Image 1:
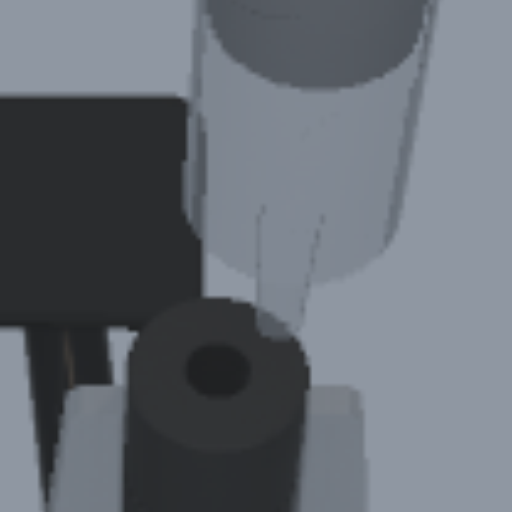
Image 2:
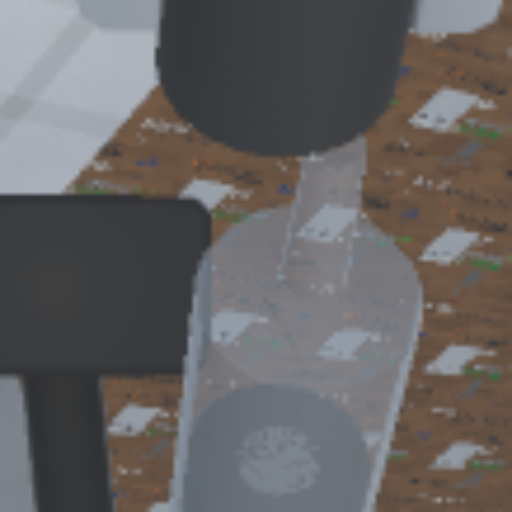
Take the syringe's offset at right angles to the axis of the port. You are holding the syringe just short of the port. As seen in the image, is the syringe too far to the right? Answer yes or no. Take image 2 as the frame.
Yes
